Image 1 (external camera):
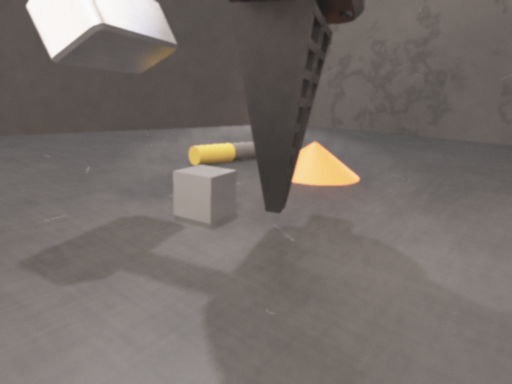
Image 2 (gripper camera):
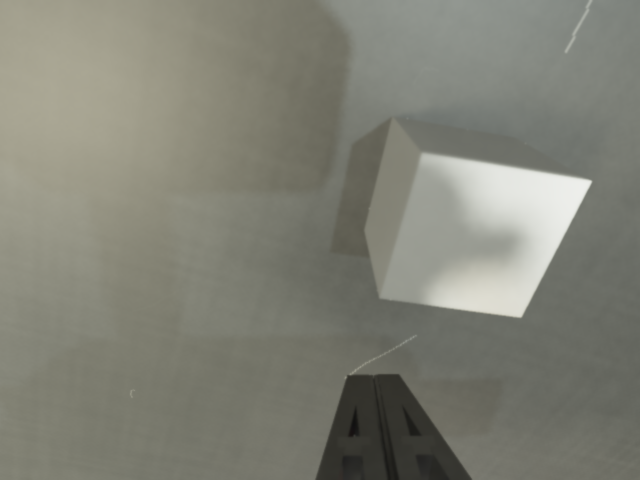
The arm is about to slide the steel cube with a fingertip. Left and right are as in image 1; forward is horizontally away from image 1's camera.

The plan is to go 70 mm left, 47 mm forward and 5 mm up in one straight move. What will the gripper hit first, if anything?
The steel cube
